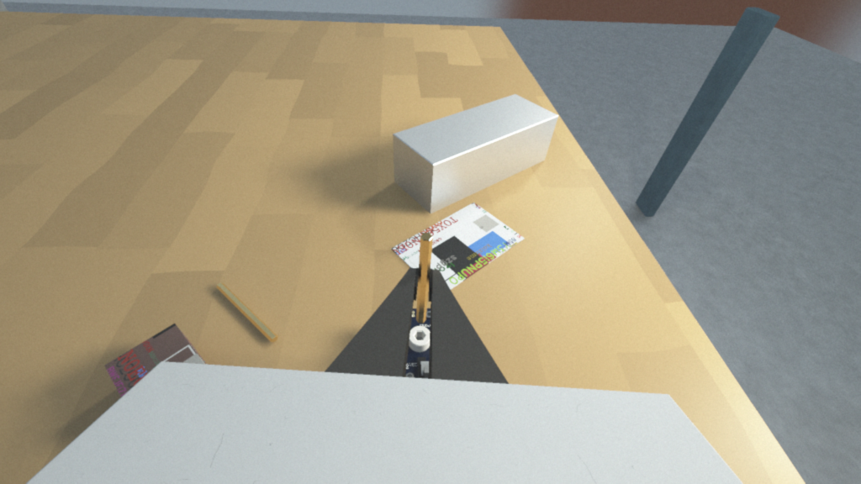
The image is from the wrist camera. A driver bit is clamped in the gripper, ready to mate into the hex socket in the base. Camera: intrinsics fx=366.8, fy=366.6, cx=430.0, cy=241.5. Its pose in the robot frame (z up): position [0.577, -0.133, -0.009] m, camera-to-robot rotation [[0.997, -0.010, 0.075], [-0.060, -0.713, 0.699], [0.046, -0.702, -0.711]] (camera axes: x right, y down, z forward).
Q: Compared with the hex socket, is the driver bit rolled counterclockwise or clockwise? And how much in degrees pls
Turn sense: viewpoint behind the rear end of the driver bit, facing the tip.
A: Can't tell exactly from this view: somewhere between 11.0° clockwise and 18.0° counterclockwise. A closer look or another angle would help.
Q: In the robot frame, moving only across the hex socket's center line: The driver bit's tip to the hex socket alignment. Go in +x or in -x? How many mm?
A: 0.3 mm -x
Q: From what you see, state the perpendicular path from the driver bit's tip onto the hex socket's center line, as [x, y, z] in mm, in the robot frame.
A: [-0.3, -0.2, 0.0]
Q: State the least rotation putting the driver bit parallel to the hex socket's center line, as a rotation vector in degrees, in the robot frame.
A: [-2, 0, 0]
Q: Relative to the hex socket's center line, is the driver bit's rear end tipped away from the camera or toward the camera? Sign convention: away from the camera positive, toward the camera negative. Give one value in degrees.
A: -2.2
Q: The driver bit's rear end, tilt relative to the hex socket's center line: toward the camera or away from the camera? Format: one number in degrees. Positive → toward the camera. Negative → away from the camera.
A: 2.2
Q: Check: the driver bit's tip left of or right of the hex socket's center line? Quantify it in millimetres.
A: 0.3 mm right
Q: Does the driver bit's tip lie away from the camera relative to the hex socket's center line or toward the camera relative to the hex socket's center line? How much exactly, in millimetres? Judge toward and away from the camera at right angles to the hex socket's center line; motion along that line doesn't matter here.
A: 0.2 mm away
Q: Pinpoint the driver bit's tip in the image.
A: [420, 319]
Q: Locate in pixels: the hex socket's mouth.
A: [419, 335]
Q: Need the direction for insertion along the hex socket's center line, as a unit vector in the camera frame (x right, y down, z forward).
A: [-0.05, 0.70, 0.71]
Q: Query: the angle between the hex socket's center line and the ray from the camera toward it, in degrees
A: 30.3
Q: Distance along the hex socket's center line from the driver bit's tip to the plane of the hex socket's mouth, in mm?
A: 14.1 mm
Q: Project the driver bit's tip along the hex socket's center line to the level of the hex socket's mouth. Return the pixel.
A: [420, 334]
